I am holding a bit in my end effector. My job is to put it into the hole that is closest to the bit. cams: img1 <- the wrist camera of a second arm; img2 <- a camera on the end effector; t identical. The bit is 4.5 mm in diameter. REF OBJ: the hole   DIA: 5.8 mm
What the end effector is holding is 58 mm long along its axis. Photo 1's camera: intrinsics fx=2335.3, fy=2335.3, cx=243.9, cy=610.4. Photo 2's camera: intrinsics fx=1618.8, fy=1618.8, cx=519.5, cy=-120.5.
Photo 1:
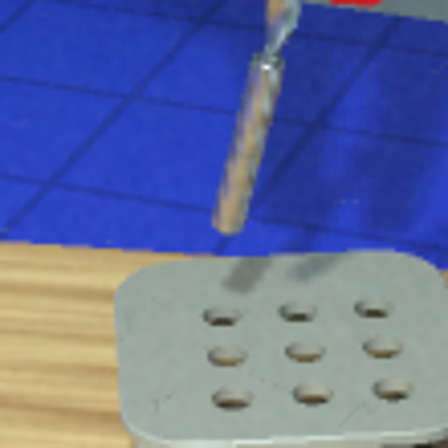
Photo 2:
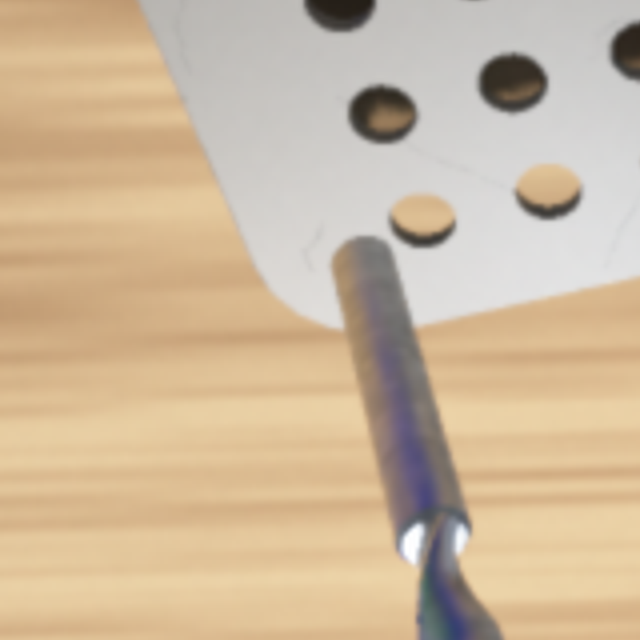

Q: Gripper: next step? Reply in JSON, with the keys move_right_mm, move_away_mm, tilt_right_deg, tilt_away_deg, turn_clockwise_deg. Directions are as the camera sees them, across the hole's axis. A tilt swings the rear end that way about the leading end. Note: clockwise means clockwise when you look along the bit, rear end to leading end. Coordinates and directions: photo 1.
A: {"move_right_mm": -0.3, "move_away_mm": -1.0, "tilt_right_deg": -14, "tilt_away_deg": 3, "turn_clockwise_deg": 0}
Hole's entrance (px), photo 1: [227, 355]
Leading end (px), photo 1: [226, 227]
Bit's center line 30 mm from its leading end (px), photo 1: [277, 31]
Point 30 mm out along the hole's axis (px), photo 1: [222, 164]
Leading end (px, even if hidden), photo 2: [361, 257]
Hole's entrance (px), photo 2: [382, 114]
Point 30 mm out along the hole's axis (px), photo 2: [347, 368]
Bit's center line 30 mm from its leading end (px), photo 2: [449, 596]
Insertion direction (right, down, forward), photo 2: [0.00, -0.42, 0.91]
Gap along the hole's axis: 19.9 mm
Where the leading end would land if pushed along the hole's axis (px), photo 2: [383, 104]
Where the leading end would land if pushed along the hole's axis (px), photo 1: [229, 352]
